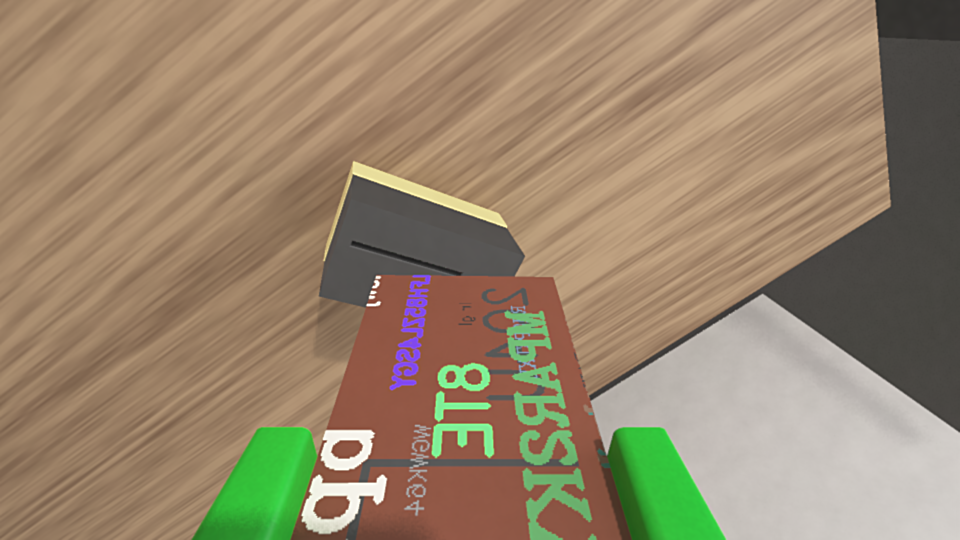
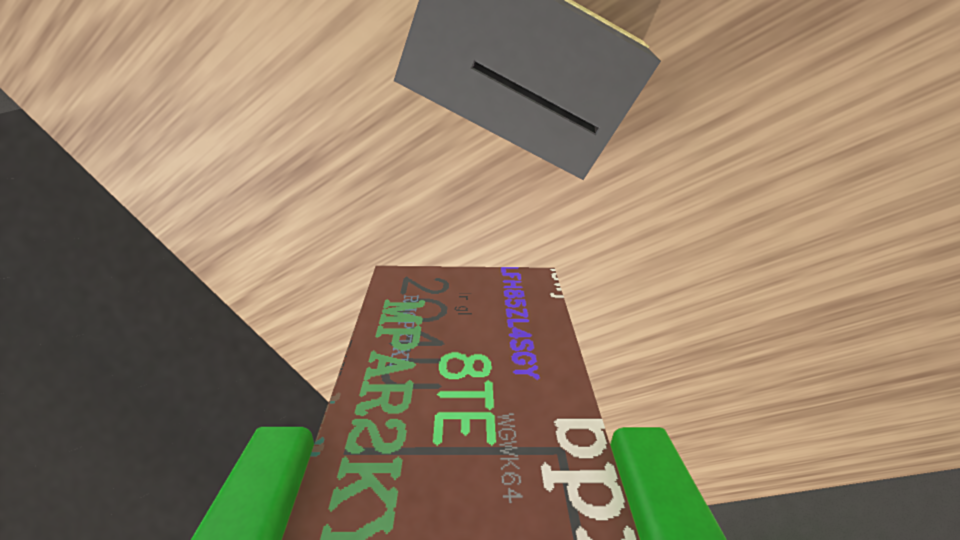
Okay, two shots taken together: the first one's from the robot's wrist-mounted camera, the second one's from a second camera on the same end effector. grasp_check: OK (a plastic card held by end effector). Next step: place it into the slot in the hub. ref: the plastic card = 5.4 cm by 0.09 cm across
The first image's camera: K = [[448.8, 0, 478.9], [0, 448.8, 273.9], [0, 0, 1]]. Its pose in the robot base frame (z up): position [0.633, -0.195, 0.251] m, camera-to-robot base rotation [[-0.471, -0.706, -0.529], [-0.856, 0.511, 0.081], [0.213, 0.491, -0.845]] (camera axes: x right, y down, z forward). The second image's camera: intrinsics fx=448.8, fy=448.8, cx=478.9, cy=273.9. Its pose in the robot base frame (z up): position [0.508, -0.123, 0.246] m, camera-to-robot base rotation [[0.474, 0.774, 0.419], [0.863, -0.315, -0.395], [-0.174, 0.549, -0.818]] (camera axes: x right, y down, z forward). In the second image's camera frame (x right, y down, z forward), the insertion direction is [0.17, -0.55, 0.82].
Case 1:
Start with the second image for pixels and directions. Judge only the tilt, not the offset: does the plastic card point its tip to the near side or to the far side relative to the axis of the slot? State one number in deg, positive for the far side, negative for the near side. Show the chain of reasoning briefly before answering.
If it were straight, the plastic card would be seen about 35° from end-on
It's seen about 31° from end-on
Its back end leans 35 - 31 = 4° to the near side, so its tip points to the far side
So: 4
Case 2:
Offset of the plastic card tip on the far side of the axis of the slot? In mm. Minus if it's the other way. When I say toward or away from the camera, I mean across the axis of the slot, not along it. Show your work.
The second image: tip at [465, 267], slot at [536, 98]
The first image: tip at [465, 276], slot at [408, 260]
Let g be the gap along the axis, d the offset away from the second image's camera, and s the offset to the right in the second image
s ≈ -3.8 mm
In the second image it looks 51.0 mm out along the axis: 0.22 g + 0.97 d + 0.04 s = 51.0
In the first image it looks 7.9 mm out along the axis: 0.47 g - 0.83 d - 0.31 s = 7.9
Solving: g = 76.7 mm, d = 35.3 mm
So: 35.3
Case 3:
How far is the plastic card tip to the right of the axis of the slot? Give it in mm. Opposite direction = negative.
-3.8
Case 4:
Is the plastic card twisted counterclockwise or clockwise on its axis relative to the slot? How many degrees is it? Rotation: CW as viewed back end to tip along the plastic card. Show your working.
Across its tip, its midline runs from [380, 266] to [549, 268]
Matched to the slot, that would run from [384, 236] to [539, 295]
So it's rolled about 23° counterclockwise
So: 23° counterclockwise
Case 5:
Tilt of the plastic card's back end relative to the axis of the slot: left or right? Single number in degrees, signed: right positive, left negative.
10
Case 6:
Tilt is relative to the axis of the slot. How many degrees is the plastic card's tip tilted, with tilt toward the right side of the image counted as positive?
-10°
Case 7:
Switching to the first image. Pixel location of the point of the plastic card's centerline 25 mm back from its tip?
[464, 328]
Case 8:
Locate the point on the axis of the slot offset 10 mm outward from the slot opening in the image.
[410, 270]
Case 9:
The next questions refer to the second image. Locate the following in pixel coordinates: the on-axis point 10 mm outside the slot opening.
[534, 104]
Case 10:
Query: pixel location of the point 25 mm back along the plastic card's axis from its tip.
[465, 318]
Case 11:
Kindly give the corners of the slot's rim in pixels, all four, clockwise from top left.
[474, 61], [599, 128], [595, 133], [472, 67]
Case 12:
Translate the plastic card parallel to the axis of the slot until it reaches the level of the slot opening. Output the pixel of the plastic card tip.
[499, 174]
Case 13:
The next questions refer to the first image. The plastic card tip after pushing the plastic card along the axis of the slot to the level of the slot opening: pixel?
[433, 193]
